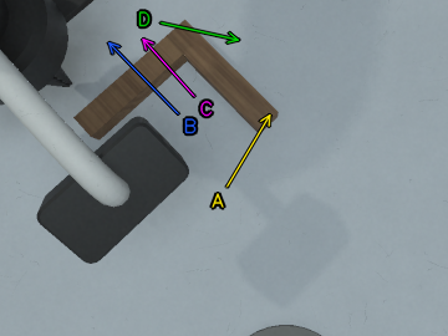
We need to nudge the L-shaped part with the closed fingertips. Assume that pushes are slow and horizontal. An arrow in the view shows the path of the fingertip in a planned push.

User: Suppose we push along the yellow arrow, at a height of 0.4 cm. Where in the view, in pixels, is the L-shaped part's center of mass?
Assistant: [180, 82]

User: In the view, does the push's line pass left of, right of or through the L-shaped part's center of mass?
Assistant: Right of it

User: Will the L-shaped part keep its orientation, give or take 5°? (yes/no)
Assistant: no
